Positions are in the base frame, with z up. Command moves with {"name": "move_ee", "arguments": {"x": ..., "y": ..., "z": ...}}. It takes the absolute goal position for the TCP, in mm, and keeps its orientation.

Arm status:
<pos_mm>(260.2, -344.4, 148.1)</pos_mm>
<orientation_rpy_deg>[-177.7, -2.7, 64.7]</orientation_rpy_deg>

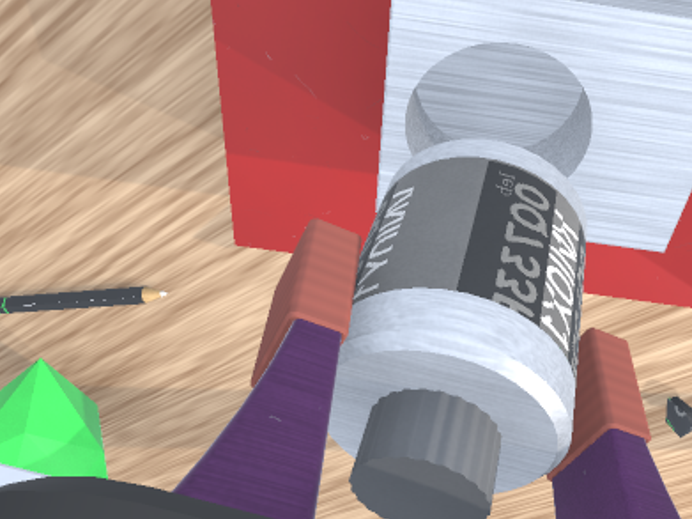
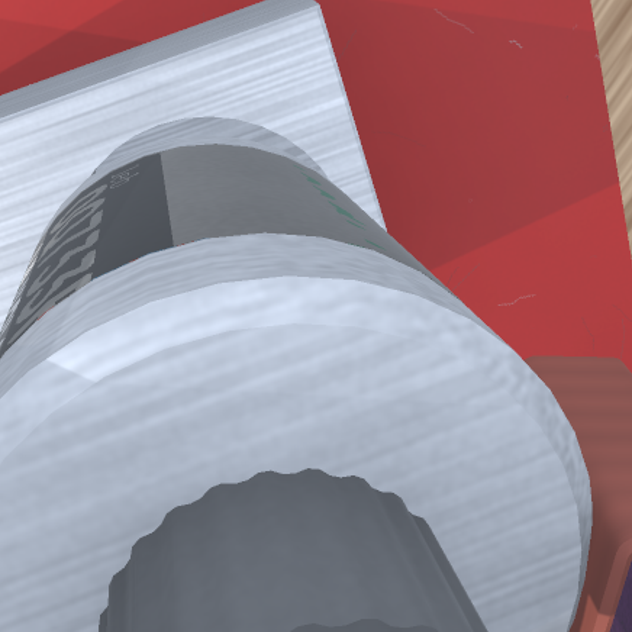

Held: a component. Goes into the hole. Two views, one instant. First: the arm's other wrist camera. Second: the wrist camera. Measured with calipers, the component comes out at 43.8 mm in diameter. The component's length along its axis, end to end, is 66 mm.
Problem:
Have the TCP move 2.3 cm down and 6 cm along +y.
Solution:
{"name": "move_ee", "arguments": {"x": 260.2, "y": -284.4, "z": 125.1}}
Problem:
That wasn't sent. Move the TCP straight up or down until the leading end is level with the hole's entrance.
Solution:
{"name": "move_ee", "arguments": {"x": 260.2, "y": -344.4, "z": 118.8}}
